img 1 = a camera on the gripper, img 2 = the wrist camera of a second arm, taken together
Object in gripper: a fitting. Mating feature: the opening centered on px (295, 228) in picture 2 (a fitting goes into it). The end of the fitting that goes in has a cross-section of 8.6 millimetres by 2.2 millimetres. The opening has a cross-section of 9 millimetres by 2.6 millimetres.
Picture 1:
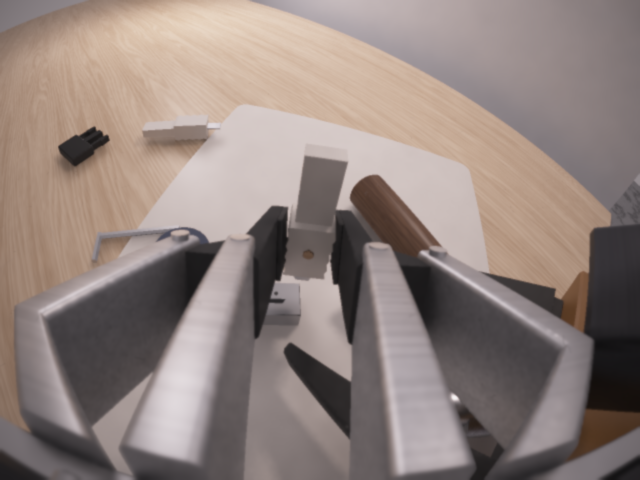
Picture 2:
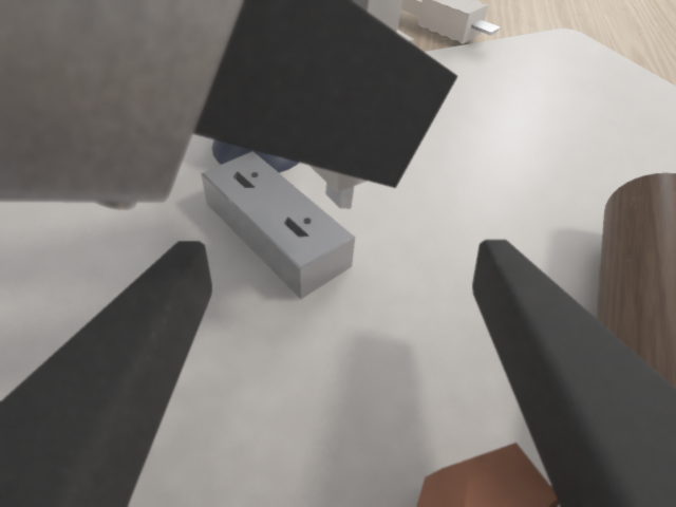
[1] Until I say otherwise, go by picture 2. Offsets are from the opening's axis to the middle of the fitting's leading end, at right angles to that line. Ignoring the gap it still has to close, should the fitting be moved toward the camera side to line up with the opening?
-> No
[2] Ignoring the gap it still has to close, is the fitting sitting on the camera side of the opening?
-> Yes
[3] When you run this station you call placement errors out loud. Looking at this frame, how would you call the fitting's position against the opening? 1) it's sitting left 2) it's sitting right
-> 2
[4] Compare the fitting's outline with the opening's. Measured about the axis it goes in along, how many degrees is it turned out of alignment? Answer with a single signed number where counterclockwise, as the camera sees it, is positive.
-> -6 degrees
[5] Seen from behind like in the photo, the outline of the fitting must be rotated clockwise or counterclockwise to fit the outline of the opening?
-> counterclockwise
